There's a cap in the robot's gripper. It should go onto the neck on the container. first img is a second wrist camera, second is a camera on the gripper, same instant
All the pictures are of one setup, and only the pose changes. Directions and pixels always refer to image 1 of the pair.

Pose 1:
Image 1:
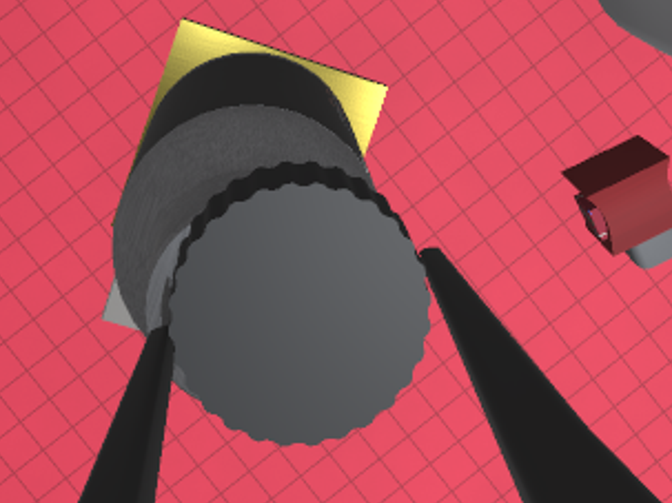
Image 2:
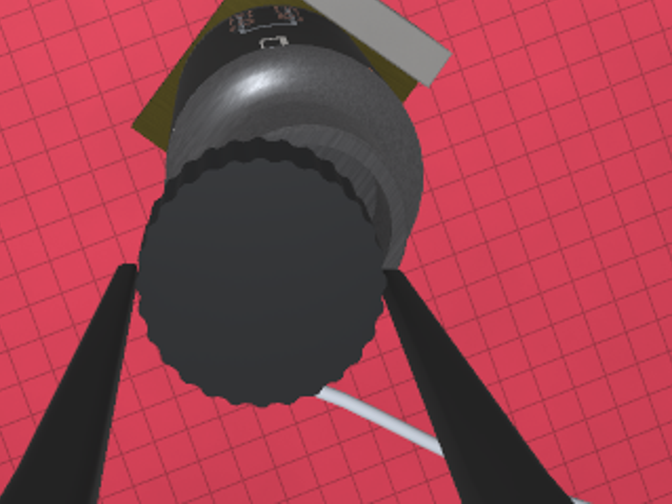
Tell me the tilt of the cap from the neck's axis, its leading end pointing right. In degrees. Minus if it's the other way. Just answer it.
-1
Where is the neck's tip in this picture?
(250, 308)
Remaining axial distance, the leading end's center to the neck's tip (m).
0.0035 m

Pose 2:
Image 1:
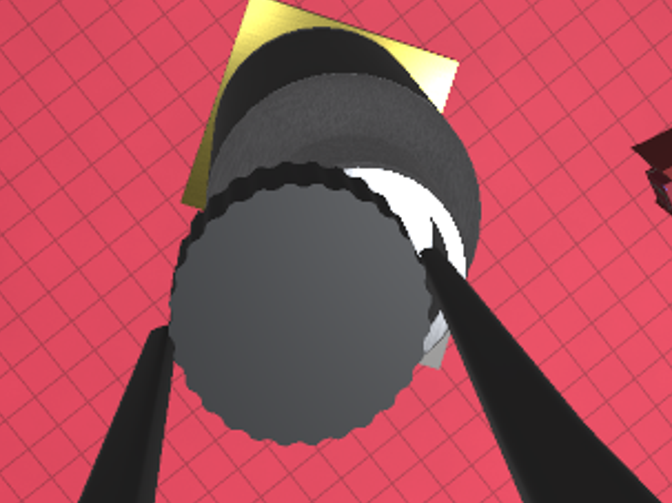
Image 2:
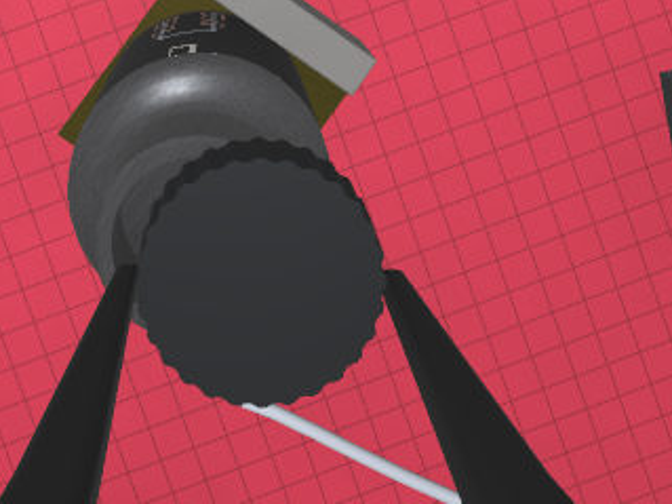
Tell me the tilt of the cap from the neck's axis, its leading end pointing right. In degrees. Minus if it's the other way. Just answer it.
-1
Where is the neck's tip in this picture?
(360, 272)
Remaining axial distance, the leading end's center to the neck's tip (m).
0.0004 m

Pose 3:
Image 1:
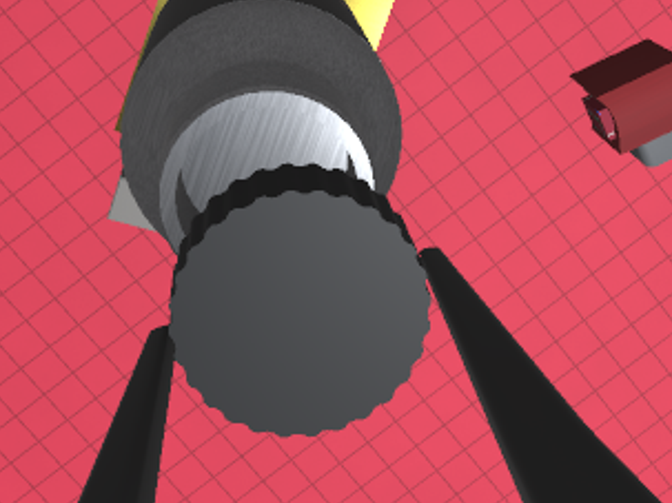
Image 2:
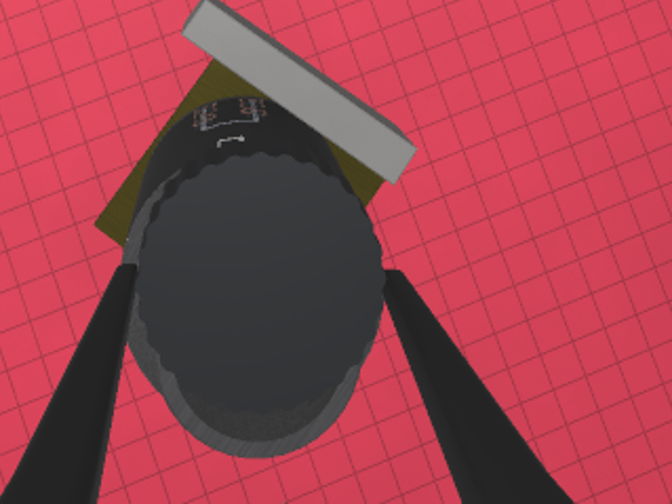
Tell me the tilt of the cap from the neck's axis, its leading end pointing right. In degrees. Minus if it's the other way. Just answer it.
0
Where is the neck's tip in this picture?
(267, 195)
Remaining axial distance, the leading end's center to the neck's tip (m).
0.0002 m

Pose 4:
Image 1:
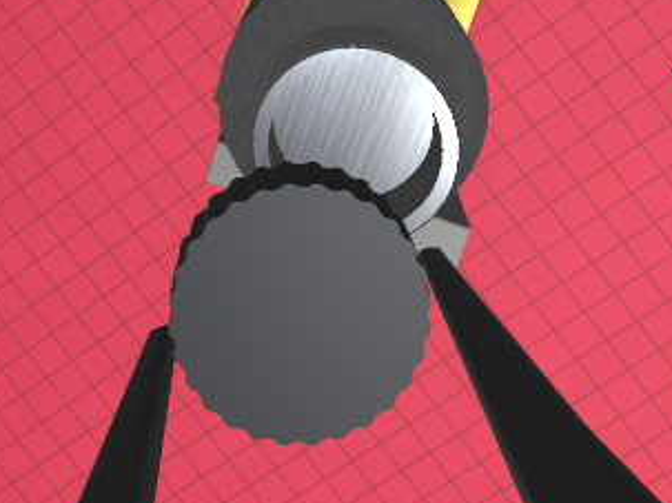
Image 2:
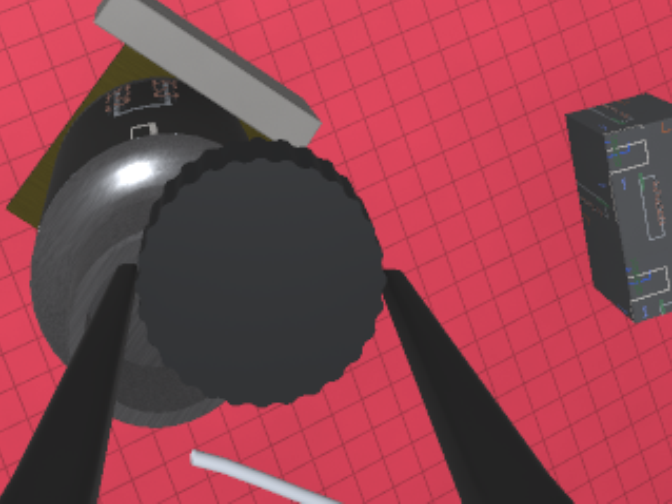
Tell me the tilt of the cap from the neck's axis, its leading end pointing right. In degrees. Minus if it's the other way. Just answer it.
-7
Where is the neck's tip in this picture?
(354, 148)
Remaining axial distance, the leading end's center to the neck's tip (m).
0.0102 m

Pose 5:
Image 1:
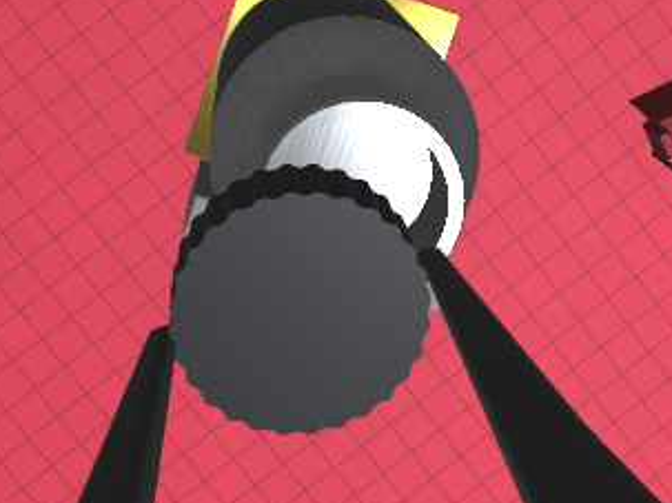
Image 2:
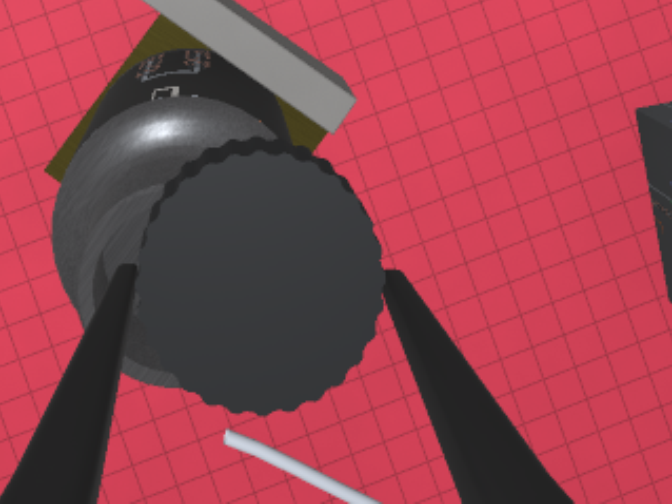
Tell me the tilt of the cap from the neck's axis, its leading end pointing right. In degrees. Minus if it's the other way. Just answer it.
0
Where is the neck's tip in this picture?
(361, 203)
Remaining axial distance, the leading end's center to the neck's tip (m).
0.0046 m
